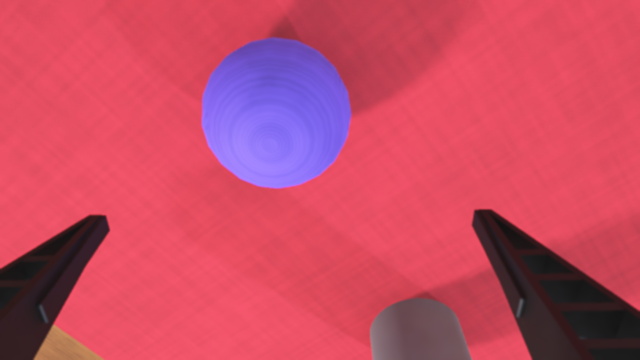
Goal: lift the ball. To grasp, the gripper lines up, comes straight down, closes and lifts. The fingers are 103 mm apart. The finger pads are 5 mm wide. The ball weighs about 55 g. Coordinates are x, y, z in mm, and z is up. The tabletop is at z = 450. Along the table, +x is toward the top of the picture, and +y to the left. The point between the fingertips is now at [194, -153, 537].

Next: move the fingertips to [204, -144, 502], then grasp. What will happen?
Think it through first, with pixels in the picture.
Open fingertips: [117, 139] and [421, 134]
Their height above the table: 52 mm
Way in: clear.
The fingers overlap it by 4 mm from their tips.
They meet a corner or a slope.
That's too steep for friction to hold.
Answer: It slips out of the fingers as they lift.

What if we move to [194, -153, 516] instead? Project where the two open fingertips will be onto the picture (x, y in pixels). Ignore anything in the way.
[132, 186] and [453, 181]

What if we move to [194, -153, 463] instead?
[177, 124] and [423, 120]
